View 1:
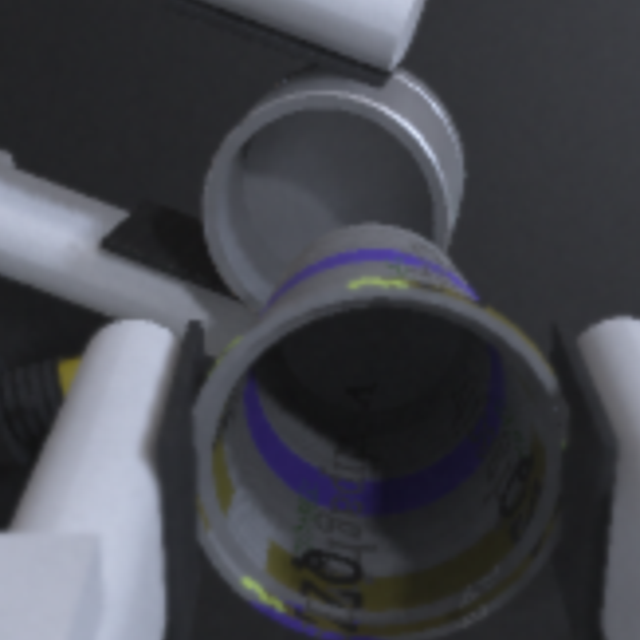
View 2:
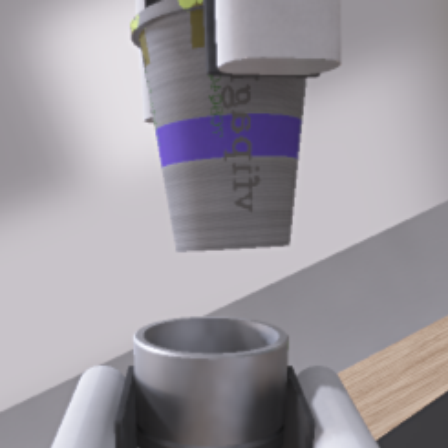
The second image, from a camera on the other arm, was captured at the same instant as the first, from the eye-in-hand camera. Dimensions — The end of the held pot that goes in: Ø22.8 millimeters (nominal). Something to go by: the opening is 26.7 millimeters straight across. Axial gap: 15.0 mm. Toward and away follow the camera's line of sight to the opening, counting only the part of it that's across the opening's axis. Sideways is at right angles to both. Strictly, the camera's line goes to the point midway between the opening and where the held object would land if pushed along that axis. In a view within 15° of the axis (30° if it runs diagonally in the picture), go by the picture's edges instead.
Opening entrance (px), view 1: (324, 220)
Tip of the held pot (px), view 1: (369, 322)
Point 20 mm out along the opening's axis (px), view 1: (296, 271)
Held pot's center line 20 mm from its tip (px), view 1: (373, 388)
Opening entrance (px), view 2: (210, 334)
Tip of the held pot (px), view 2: (232, 248)
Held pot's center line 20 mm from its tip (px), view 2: (228, 142)
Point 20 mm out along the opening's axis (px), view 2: (212, 229)
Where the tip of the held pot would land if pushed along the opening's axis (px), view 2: (231, 322)
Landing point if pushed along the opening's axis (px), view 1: (385, 281)

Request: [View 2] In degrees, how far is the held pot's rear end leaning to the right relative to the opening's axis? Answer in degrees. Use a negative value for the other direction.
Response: -3

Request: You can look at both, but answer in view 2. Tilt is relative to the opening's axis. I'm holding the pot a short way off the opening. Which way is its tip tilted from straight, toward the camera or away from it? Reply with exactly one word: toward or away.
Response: toward

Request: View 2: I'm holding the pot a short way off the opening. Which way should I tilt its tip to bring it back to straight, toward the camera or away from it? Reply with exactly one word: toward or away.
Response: away

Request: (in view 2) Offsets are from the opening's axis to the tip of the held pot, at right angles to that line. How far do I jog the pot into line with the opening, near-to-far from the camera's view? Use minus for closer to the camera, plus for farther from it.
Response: -9.6 mm

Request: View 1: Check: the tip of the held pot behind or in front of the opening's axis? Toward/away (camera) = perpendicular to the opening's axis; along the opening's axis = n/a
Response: Behind

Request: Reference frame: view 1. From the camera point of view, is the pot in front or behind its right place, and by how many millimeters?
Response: Behind, 3.7 mm

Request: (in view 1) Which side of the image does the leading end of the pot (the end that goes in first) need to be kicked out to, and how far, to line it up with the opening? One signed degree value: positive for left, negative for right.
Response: -8°
